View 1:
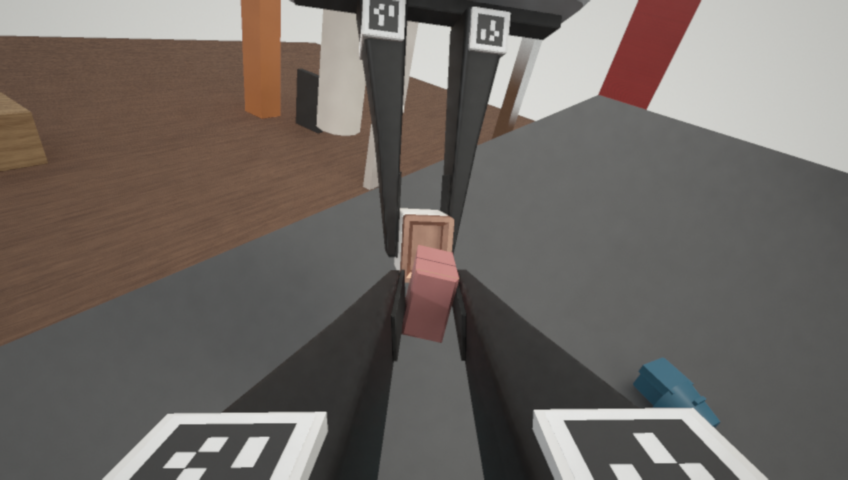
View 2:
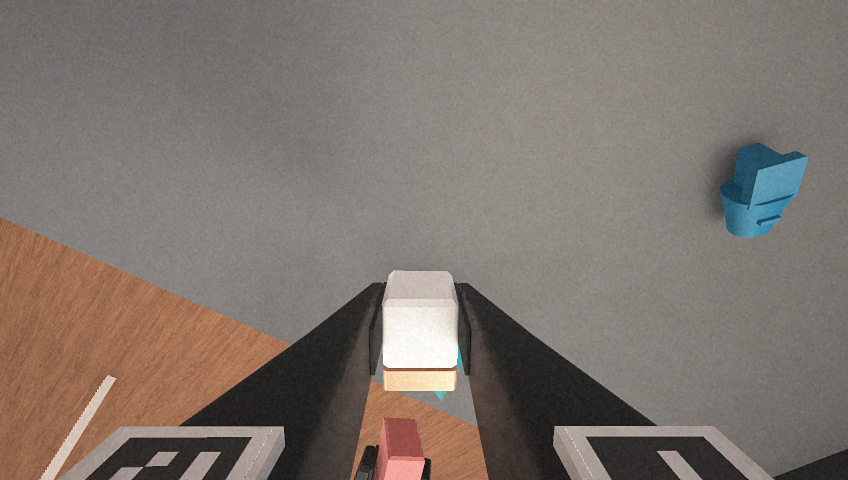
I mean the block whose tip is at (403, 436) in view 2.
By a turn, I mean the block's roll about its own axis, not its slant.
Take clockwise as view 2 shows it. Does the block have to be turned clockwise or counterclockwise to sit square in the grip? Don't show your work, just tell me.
Clockwise
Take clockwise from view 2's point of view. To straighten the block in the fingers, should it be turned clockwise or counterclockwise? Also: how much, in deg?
Clockwise, 14 deg
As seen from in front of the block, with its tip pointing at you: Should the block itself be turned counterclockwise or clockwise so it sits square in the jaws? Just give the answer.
Clockwise
